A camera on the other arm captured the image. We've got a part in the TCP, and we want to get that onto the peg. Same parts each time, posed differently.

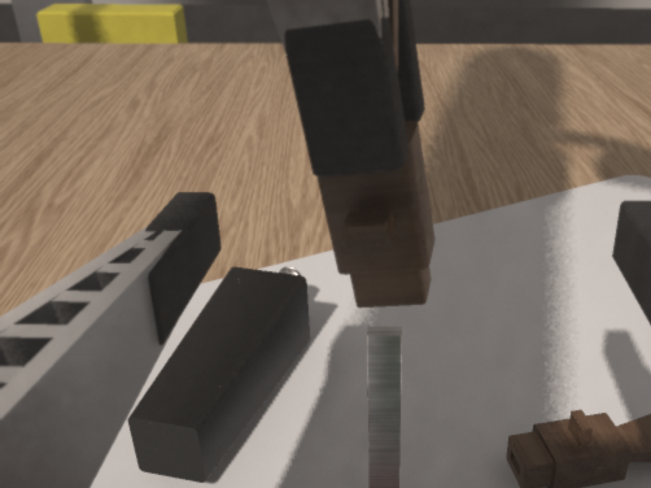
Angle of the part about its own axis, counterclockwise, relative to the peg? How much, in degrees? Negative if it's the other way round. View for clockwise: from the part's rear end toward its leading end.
-9.2

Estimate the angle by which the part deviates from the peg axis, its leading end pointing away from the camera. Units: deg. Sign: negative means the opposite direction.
-1.5

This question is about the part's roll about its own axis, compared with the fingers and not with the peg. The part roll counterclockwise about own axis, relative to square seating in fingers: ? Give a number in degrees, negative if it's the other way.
0.0
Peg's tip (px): (384, 331)
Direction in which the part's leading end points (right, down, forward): [0.14, 0.87, 0.47]

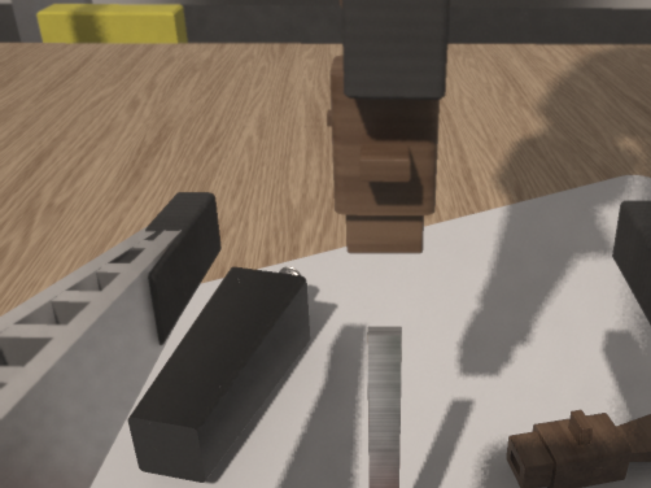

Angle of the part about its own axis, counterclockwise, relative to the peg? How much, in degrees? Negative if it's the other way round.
0.0

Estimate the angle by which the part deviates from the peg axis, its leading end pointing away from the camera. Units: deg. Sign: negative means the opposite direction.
0.0

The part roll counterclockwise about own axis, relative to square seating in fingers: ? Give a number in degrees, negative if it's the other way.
0.0
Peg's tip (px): (384, 331)
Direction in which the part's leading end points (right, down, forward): [-0.02, 0.87, 0.49]

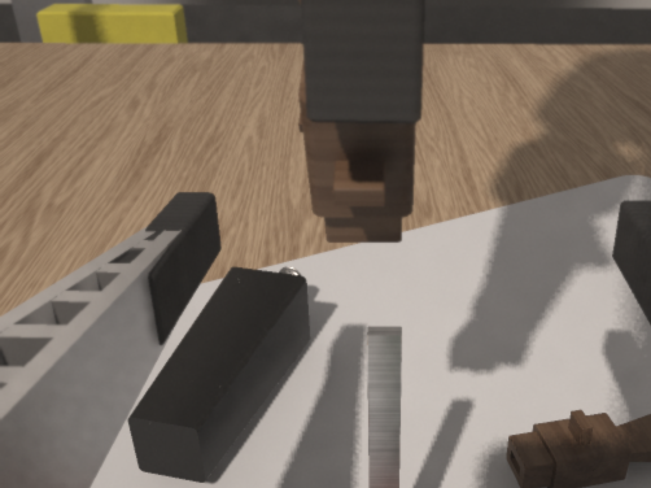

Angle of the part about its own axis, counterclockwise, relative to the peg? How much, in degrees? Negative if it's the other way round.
0.0

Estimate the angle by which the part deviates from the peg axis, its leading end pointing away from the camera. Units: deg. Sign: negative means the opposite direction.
19.4

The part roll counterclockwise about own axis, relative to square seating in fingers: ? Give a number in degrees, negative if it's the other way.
-0.1
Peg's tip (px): (384, 331)
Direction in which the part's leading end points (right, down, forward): [-0.03, 0.66, 0.76]

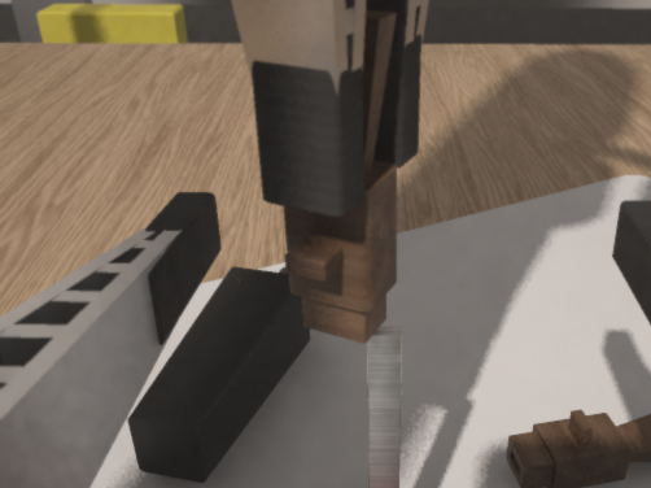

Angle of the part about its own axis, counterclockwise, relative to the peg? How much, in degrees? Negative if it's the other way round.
-25.1

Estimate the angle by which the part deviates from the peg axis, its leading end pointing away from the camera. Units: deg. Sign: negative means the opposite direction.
-0.5

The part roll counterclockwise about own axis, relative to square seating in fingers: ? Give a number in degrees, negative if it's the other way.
0.0
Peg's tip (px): (384, 331)
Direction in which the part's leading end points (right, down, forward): [-0.01, 0.87, 0.49]

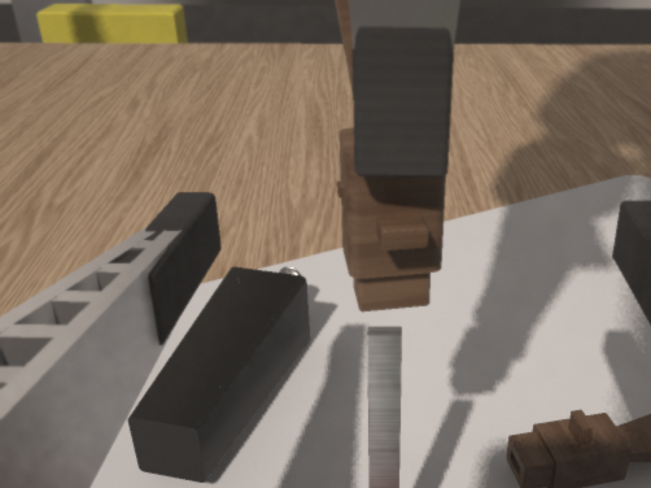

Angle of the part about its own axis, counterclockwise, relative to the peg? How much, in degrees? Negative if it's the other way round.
9.9

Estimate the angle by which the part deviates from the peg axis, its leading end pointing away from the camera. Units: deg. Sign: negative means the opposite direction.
0.0

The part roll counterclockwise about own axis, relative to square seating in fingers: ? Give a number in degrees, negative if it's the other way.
9.9
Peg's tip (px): (384, 331)
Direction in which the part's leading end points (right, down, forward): [-0.02, 0.87, 0.49]

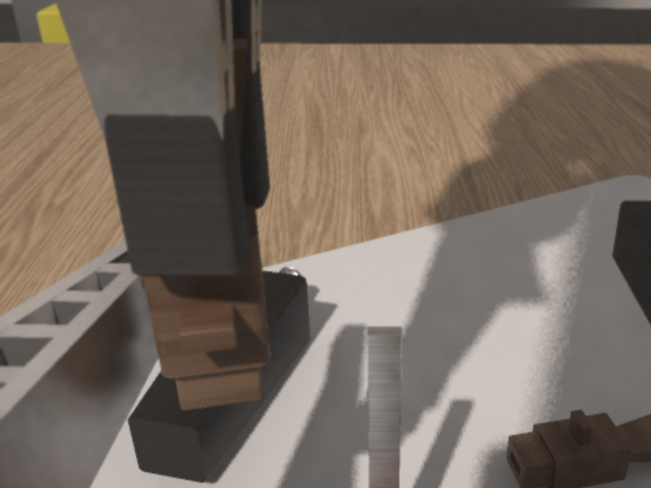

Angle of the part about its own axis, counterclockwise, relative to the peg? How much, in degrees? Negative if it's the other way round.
12.0

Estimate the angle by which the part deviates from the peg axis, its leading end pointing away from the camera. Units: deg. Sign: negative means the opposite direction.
0.0

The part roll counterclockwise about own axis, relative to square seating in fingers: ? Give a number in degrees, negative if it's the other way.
12.0
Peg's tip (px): (384, 331)
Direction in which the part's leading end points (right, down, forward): [-0.02, 0.87, 0.49]

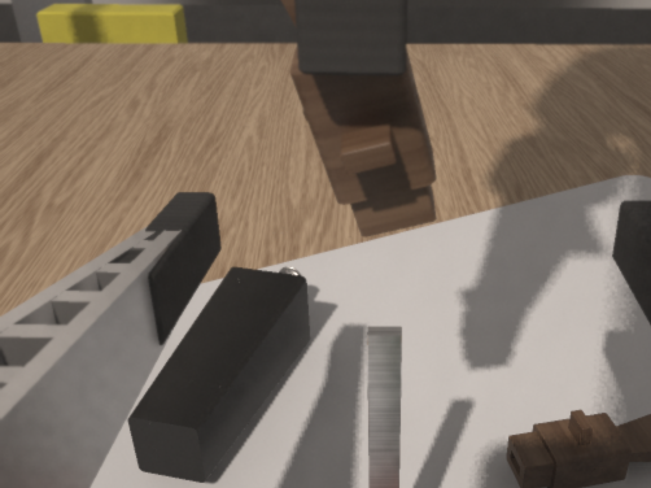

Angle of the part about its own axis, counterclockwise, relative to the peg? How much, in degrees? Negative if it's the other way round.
0.0

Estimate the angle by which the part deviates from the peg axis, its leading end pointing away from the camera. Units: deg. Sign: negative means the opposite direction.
7.9
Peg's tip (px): (384, 331)
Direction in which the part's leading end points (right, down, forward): [0.23, 0.77, 0.60]

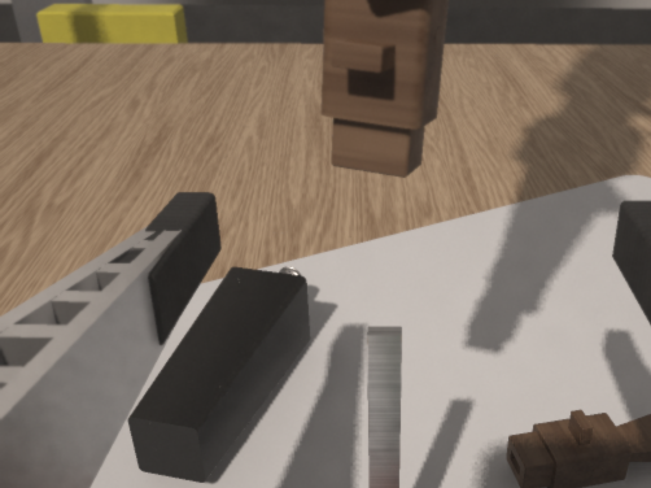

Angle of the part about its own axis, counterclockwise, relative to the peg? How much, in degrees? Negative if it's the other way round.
-18.3

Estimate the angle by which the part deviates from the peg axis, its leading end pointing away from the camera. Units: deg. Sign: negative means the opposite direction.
-7.0
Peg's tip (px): (384, 331)
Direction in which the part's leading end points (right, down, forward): [-0.09, 0.92, 0.38]
